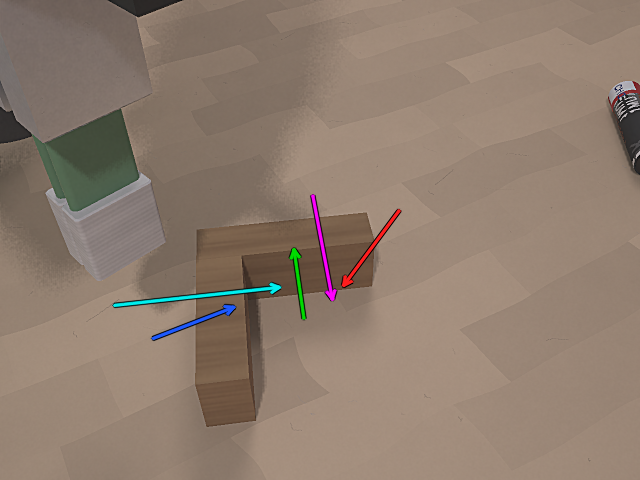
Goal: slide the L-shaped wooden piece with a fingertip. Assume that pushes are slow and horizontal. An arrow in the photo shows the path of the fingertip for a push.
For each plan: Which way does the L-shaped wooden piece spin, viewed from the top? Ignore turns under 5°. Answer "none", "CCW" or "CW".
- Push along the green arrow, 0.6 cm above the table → CCW
